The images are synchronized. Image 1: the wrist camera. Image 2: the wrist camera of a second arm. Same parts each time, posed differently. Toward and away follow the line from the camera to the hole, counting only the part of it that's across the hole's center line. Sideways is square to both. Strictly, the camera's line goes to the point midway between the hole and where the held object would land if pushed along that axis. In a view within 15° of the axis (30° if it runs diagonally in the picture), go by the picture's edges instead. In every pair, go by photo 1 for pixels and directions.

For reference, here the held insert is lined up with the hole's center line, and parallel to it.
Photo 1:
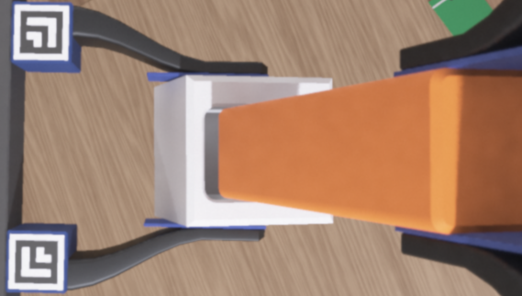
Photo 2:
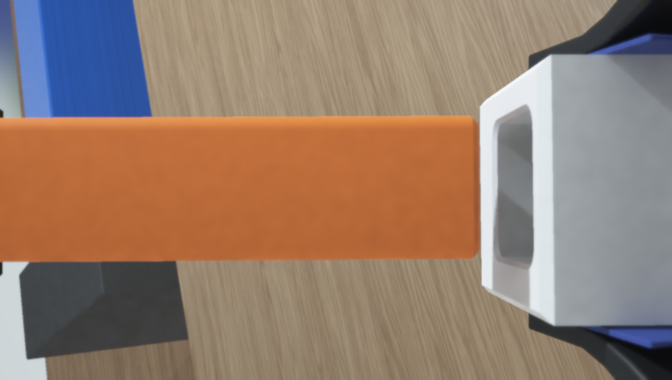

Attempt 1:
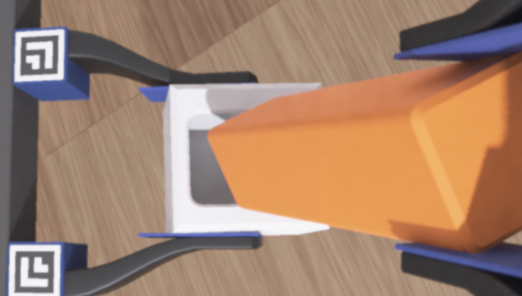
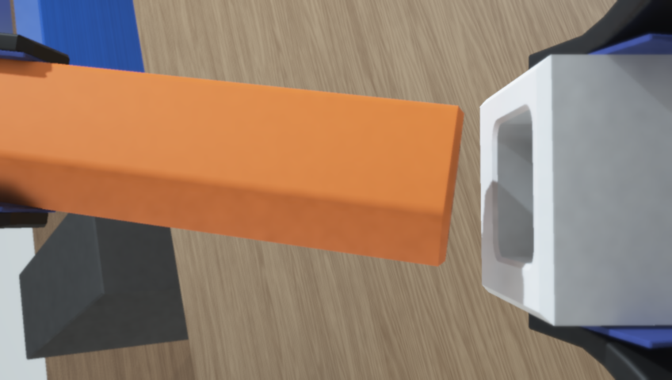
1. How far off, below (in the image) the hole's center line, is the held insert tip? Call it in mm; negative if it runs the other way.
0
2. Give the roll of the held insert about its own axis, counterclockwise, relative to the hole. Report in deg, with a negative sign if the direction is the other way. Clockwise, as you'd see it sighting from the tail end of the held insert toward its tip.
25.0
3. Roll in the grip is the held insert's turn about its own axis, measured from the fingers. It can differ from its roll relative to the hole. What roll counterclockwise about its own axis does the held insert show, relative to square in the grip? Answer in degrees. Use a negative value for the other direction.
25.0

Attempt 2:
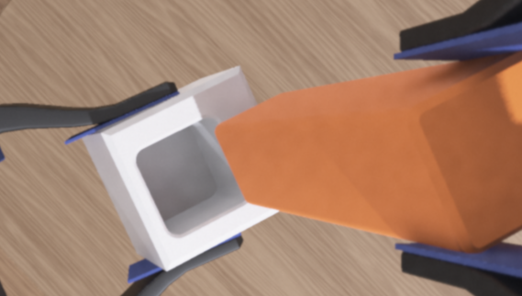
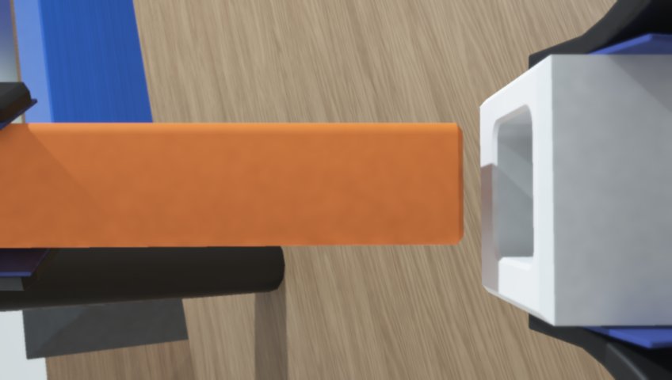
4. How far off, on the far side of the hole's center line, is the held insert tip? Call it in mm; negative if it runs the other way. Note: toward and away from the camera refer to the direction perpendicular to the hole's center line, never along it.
18
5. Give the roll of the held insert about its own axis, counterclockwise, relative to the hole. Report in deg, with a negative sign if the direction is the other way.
-0.1
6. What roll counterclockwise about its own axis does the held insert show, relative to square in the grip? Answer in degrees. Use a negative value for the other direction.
25.6

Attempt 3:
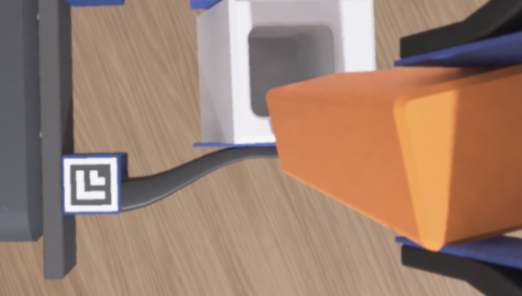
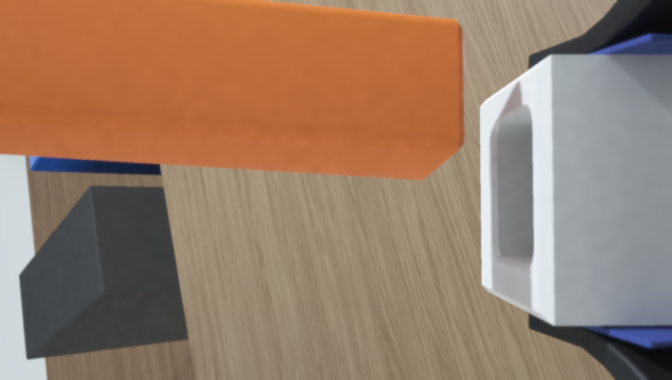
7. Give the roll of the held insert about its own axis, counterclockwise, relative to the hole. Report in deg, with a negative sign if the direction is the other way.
11.1
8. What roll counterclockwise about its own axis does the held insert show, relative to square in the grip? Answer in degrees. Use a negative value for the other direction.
13.3

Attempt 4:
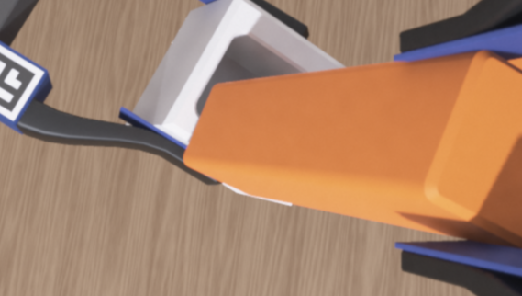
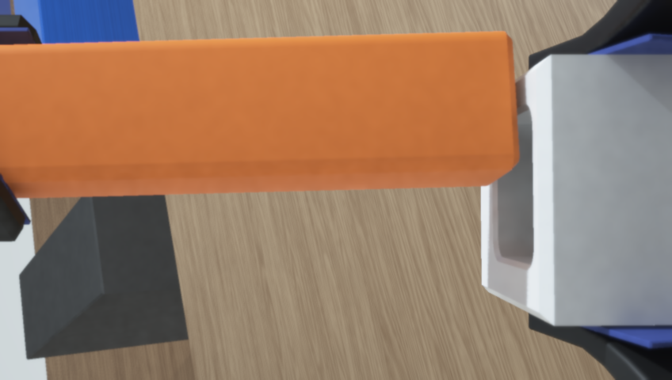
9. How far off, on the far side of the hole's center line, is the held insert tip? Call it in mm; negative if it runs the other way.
-6
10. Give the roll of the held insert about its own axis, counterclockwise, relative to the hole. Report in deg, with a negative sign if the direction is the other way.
6.2
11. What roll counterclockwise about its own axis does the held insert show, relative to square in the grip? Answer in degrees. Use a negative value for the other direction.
-24.0

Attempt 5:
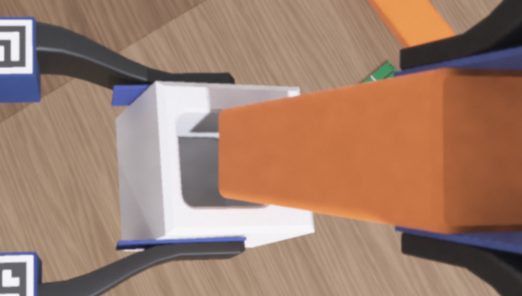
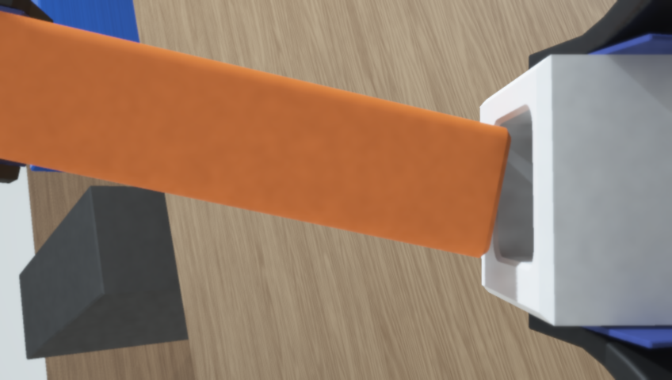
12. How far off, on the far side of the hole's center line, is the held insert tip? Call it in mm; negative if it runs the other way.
8
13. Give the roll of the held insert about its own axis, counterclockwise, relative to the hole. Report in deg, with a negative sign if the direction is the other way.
0.0
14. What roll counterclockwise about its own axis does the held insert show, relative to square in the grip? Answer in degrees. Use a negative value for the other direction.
0.0
